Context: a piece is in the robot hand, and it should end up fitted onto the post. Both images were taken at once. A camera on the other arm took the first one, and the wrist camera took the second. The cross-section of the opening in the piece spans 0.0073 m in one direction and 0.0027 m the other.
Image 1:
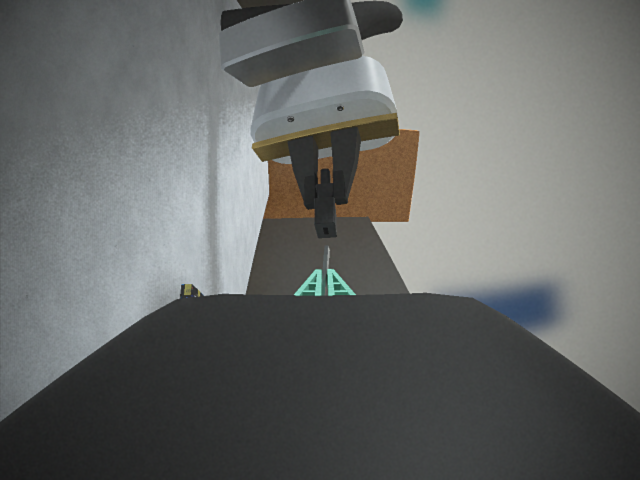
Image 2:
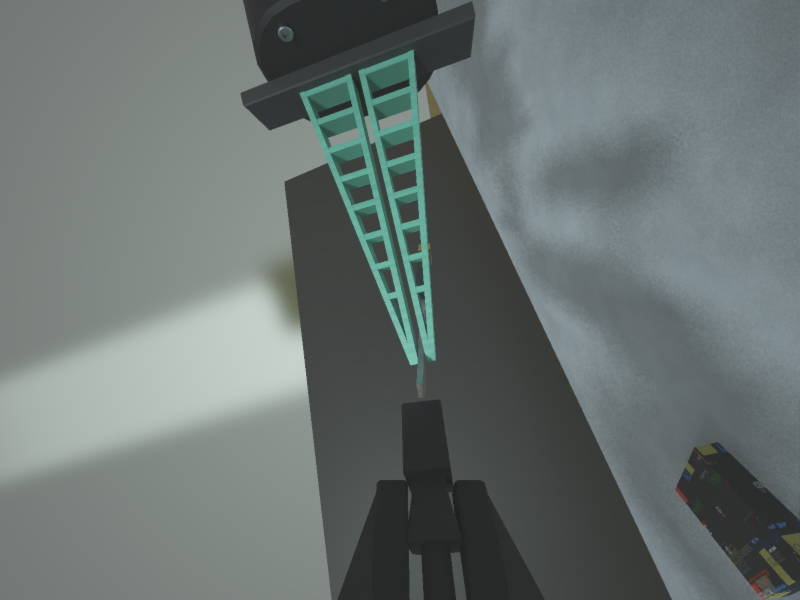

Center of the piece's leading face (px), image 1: (325, 231)
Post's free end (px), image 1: (327, 247)
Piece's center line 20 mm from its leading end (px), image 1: (325, 202)
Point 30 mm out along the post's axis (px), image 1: (330, 201)
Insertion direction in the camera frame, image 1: [-0.08, 0.91, -0.41]
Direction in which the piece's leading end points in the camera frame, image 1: [0.00, 0.86, -0.51]
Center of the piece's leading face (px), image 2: (423, 415)
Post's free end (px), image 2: (420, 391)
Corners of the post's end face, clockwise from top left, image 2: (416, 384), (422, 384), (425, 397), (418, 397)
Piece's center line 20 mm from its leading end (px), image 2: (430, 491)
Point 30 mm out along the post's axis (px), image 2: (417, 491)
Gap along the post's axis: 10 mm
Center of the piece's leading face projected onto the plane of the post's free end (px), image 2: (424, 389)
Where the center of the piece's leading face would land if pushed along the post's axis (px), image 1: (324, 247)
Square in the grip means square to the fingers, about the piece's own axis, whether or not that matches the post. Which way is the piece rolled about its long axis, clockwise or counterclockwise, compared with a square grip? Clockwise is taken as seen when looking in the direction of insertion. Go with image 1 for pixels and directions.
Counterclockwise
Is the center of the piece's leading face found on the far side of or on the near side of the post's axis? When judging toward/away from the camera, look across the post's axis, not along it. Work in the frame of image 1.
Near side
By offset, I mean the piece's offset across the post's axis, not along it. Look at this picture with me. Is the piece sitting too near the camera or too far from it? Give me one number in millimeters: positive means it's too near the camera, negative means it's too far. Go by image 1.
+1 mm
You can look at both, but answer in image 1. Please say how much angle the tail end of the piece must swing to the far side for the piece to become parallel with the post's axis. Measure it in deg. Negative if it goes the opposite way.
-6
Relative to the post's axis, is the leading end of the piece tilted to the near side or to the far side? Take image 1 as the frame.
Near side
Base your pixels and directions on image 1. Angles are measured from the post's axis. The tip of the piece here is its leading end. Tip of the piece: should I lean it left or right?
Left.
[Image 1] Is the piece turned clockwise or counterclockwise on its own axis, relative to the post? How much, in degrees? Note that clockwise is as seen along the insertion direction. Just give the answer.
Counterclockwise, 1°
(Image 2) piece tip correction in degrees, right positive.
6
